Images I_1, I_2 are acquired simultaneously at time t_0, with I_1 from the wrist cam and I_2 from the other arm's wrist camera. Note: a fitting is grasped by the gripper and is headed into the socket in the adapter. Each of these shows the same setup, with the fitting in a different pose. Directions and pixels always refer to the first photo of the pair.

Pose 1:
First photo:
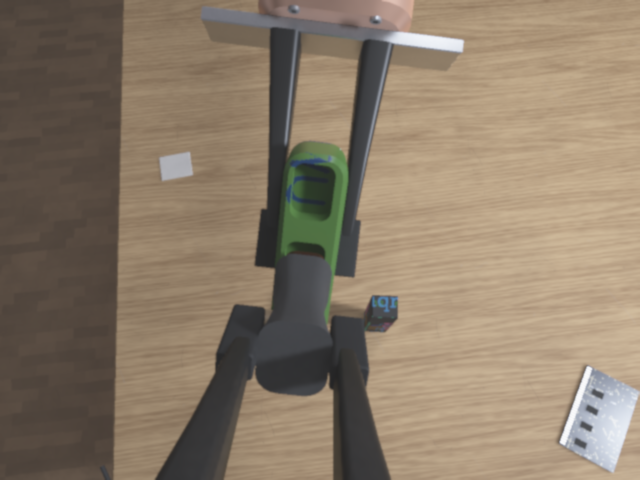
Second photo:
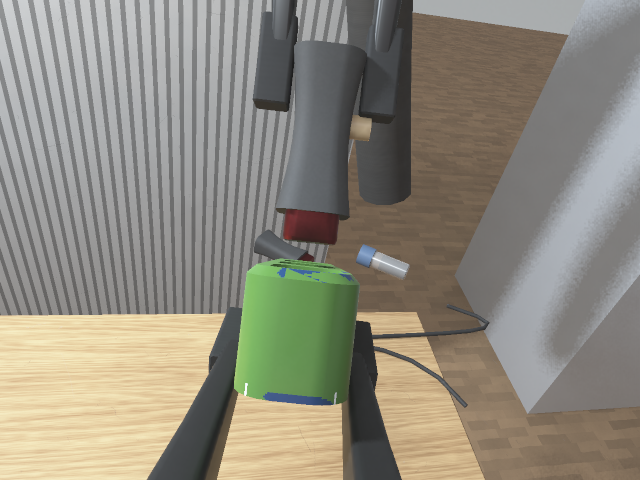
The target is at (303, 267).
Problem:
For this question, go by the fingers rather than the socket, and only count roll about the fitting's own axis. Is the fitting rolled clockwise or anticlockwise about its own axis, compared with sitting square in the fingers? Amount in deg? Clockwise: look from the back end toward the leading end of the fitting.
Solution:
0.0°
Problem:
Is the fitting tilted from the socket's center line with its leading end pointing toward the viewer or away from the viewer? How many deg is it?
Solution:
0.0°
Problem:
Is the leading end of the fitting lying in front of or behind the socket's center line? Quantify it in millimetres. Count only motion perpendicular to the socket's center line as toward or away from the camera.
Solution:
0.3 mm behind
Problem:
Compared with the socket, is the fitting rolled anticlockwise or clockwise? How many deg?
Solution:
0.0°
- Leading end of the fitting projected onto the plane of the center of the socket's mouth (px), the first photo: (303, 268)
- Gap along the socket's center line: 6.6 mm

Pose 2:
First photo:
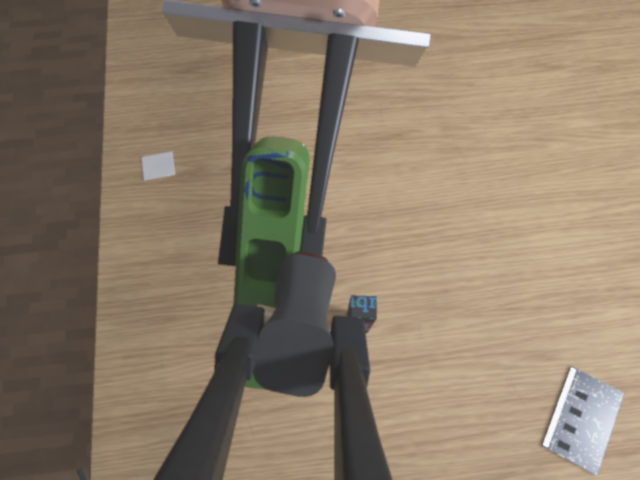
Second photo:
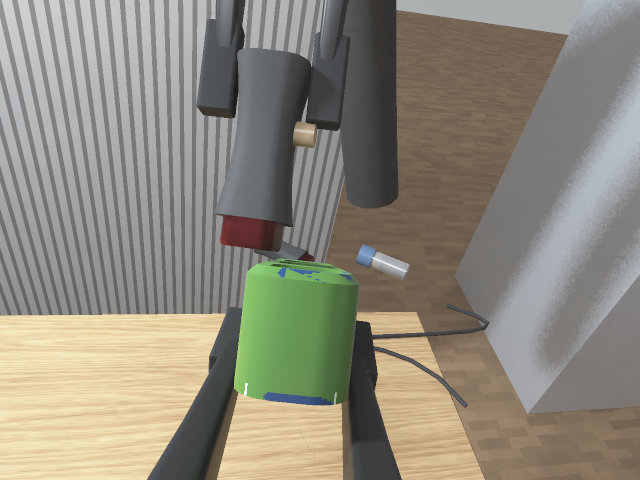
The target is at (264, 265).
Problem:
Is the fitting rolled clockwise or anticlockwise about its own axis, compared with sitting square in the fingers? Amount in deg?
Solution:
5.4° clockwise
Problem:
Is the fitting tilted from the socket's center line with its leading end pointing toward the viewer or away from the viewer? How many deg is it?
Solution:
0.0°
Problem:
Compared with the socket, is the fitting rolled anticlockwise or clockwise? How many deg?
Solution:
5.4° clockwise
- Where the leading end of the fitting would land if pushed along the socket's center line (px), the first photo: (306, 273)
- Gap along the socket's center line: 3.0 mm

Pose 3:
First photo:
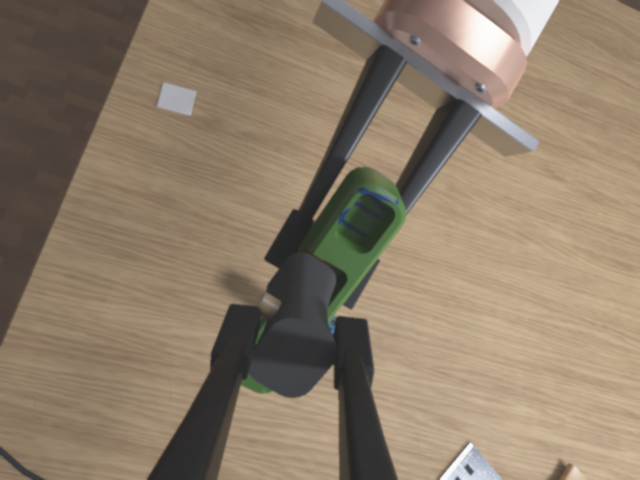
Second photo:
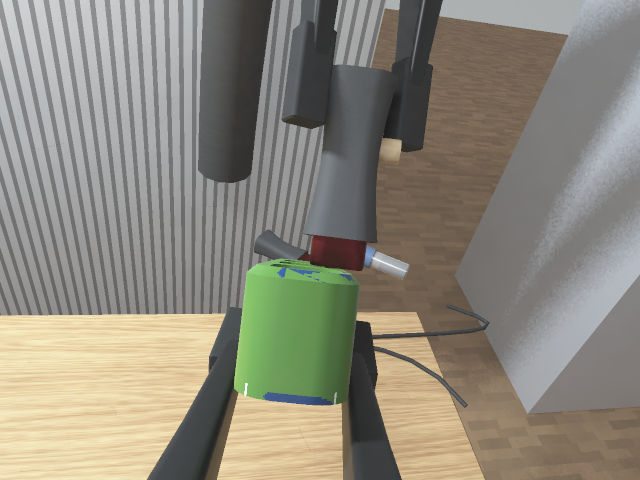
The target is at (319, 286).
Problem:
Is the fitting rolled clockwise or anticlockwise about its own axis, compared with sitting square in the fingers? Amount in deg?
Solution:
28.5° clockwise
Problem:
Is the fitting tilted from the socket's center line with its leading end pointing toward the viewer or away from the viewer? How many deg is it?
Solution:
1.6° away
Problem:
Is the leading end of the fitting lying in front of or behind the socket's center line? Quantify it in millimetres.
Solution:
4.5 mm in front
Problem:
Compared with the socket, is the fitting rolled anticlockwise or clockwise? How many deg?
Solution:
2.7° clockwise
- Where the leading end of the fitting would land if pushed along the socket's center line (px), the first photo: (302, 275)
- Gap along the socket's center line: 0.5 mm
